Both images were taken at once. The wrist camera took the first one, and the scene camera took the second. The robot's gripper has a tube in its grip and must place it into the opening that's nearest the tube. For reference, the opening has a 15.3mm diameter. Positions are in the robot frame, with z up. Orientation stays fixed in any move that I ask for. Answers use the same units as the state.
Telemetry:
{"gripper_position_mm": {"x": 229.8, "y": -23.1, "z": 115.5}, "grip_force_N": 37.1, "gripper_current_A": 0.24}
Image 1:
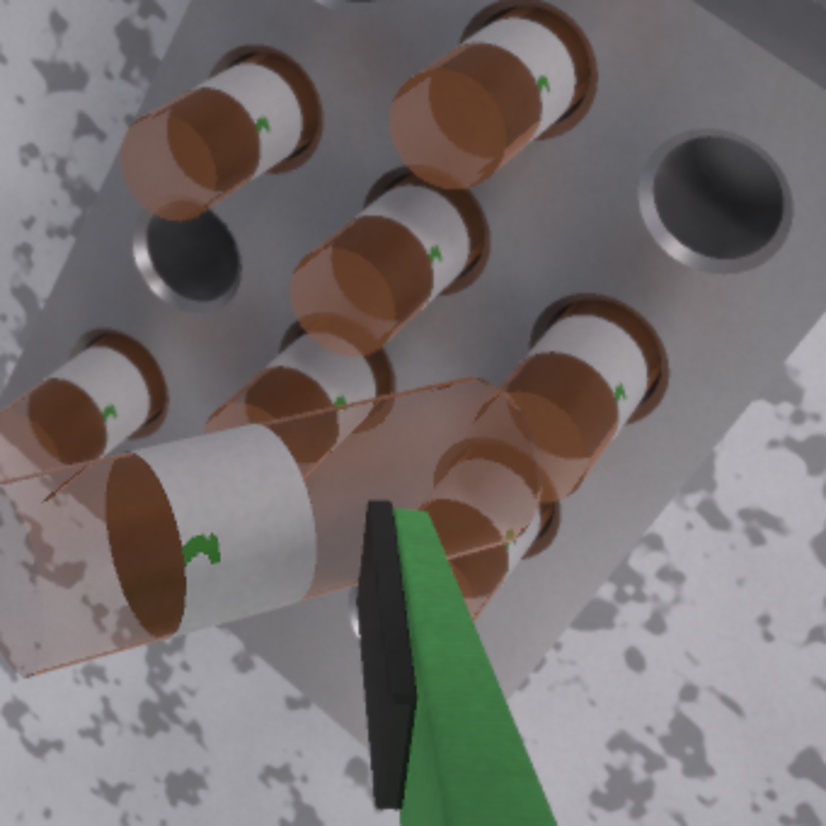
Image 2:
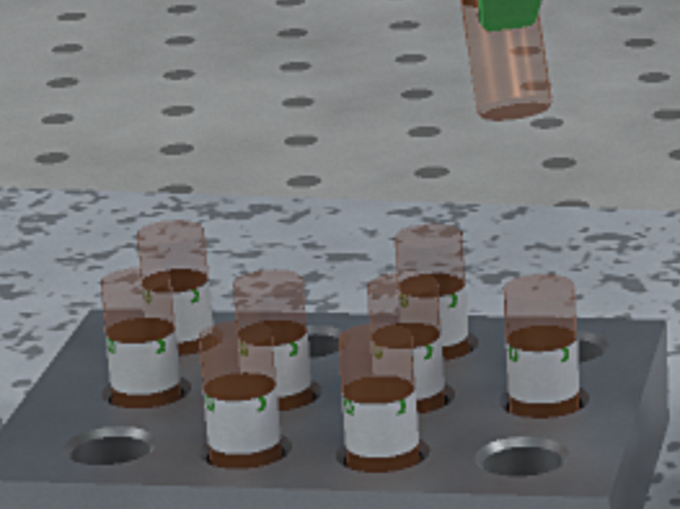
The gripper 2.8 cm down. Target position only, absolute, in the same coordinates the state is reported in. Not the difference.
{"x": 229.8, "y": -23.1, "z": 87.5}

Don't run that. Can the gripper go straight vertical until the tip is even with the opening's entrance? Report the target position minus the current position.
{"x": 0.0, "y": 0.0, "z": -67.9}
